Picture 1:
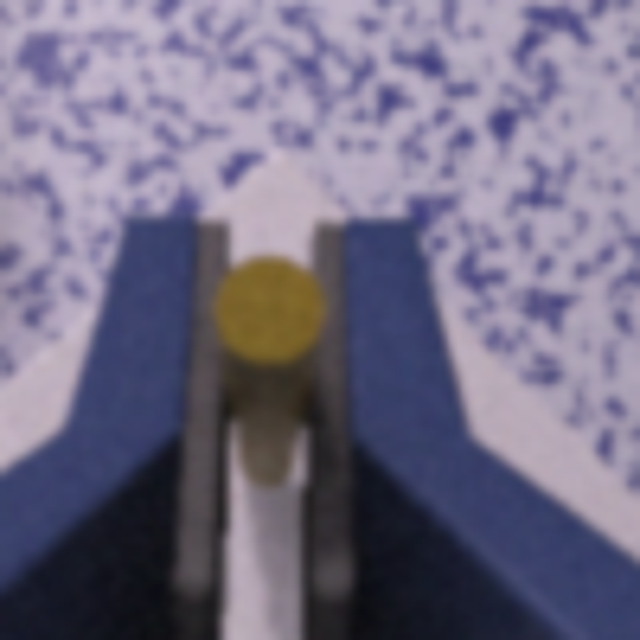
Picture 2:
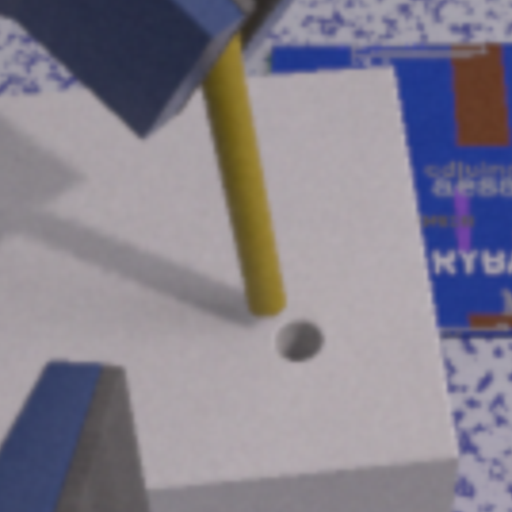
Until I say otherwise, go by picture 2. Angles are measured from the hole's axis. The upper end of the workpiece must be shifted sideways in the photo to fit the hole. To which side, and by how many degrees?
Right, 4°

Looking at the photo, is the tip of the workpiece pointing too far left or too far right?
It's pointing too far right.

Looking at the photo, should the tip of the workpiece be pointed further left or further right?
It should be pointed further left.

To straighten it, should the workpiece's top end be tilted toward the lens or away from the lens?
Toward the lens, 9 degrees.

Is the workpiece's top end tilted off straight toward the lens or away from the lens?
Away from the lens, 9 degrees.

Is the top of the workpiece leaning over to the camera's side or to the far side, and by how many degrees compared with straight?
To the far side, 9 degrees.

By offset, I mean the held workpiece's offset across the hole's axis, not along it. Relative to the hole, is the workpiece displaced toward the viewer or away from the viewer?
Away from the viewer

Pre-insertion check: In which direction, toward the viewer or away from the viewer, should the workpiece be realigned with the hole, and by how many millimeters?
Toward the viewer, 4 mm

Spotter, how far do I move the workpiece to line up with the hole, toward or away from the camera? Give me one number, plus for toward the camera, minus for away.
+4 mm

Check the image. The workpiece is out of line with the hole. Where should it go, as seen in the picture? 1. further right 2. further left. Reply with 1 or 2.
1
